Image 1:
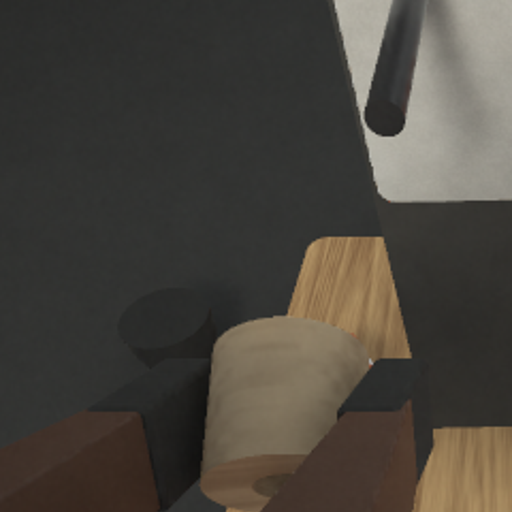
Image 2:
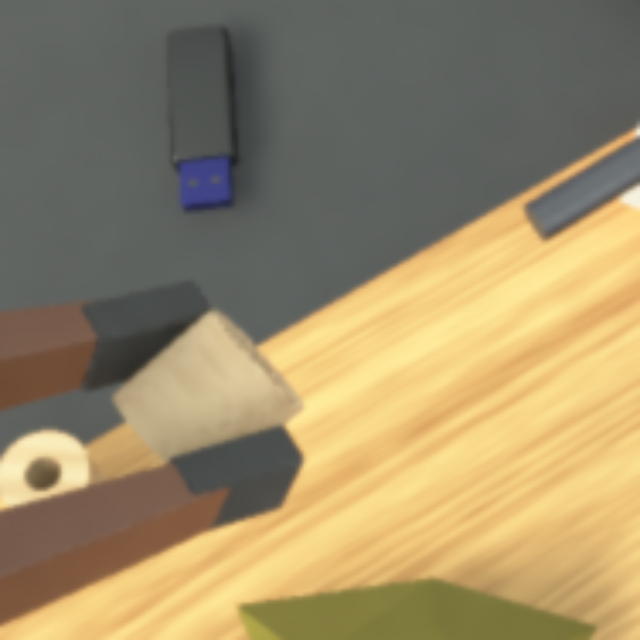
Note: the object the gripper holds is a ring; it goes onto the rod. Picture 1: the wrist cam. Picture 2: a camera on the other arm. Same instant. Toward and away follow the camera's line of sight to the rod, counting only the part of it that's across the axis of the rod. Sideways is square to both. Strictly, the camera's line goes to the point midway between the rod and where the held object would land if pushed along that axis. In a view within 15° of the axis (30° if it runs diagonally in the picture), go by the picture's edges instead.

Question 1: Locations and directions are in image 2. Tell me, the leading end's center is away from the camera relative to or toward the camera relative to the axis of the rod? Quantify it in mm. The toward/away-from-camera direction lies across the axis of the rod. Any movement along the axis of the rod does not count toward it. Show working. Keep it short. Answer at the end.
Image 2: leading end at x=259, y=358, rod at x=535, y=223
Image 1: leading end at x=293, y=357, rod at x=384, y=118
Let g be the gap along the axis, d the offset away from image 2's camera, and s the offset downward in image 2
s ≈ -3.9 mm
In image 2 it looks 45.5 mm out along the axis: 0.98 g + 0.21 d = 45.5
In image 1 it looks 33.7 mm out along the axis: 0.54 g + 0.84 d + 0.08 s = 33.7
Solving: g = 43.8 mm, d = 12.3 mm
Answer: Away, 12.3 mm
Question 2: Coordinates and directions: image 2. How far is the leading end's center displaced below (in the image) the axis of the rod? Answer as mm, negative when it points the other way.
-3.9
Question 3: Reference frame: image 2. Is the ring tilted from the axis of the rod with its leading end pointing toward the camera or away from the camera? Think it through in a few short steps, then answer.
If it were straight, the ring would be seen about 87° from end-on
It's seen about 95° from end-on
Its tail end leans 95 - 87 = 8° away from the camera, so its leading end points toward the camera
Answer: Toward
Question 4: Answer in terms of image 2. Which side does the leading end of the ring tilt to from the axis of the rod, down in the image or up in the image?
Up
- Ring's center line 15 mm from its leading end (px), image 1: x=288, y=456
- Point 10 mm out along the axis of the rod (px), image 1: x=376, y=154
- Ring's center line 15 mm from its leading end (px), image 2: x=182, y=425
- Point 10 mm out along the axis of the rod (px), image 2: x=478, y=257
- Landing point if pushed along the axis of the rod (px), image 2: x=507, y=209
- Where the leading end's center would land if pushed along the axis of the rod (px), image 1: x=341, y=169
